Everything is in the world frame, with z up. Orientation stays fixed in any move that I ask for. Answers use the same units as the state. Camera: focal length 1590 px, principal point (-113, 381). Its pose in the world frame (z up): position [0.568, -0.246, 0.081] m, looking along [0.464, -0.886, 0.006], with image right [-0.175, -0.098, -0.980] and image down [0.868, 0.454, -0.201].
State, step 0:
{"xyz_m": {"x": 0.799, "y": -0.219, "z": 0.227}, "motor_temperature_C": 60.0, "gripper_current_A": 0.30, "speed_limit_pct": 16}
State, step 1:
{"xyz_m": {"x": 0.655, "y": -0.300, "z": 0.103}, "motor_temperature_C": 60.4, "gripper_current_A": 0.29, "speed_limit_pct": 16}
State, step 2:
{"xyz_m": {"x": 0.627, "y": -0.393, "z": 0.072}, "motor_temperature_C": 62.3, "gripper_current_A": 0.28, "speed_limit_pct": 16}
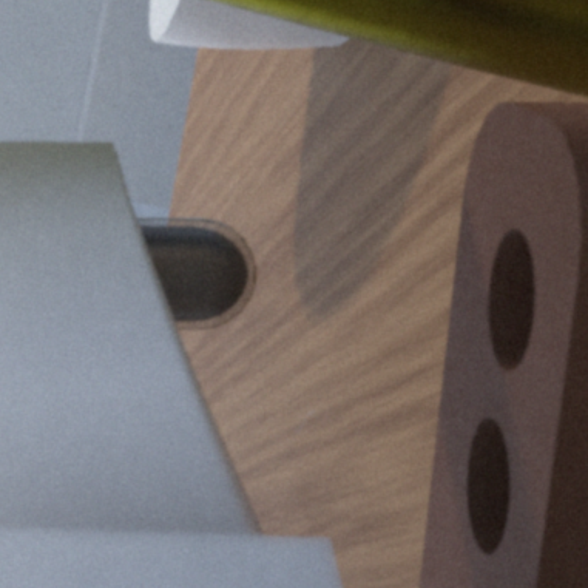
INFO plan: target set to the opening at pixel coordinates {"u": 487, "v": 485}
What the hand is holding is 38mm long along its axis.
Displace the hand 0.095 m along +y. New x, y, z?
{"x": 0.627, "y": -0.298, "z": 0.072}
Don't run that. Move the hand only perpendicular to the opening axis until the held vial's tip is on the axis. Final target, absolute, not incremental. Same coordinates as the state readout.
{"x": 0.640, "y": -0.376, "z": 0.069}
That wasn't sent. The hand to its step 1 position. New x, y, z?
{"x": 0.655, "y": -0.300, "z": 0.103}
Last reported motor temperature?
62.3 C
